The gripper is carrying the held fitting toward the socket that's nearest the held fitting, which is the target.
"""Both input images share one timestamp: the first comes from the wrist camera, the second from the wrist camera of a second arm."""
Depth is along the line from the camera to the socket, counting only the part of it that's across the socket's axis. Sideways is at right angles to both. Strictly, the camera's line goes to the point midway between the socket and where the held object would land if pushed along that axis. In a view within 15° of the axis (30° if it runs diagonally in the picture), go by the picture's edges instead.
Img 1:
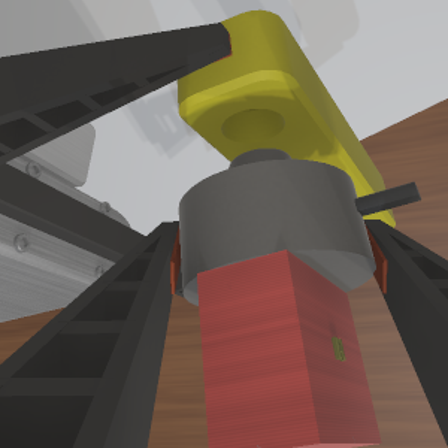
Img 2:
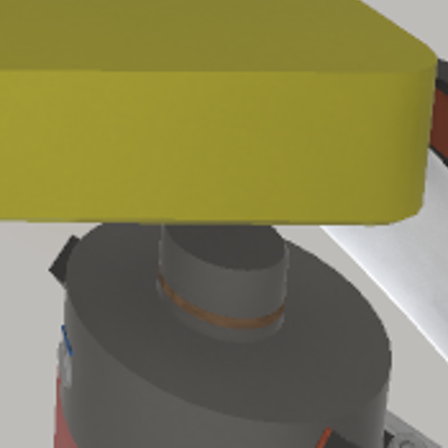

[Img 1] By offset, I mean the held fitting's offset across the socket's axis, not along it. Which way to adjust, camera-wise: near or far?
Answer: Near.

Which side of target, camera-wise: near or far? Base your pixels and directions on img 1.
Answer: Far.
